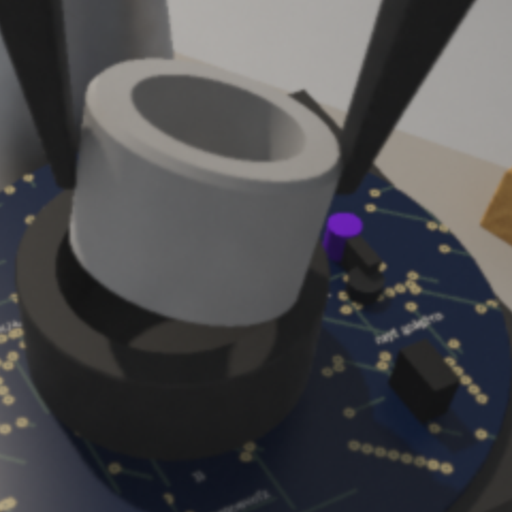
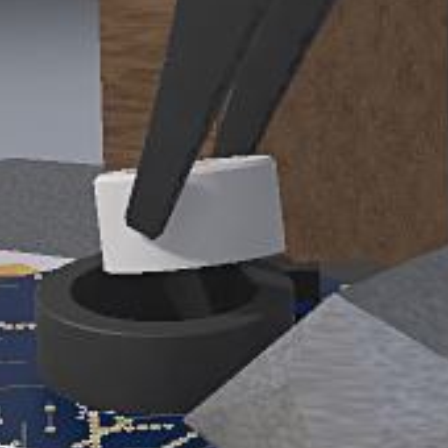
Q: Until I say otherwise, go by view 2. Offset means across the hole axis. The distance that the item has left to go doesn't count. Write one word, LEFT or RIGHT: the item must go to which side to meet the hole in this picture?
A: LEFT
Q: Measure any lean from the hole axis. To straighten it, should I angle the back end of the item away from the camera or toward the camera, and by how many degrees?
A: Toward the camera, 14 degrees
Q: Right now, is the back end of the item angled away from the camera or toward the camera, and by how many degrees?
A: Away from the camera, 14 degrees
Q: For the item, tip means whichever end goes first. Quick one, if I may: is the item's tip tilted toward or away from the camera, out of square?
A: Toward
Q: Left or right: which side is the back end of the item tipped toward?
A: Left
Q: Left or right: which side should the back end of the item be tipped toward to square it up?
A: Right
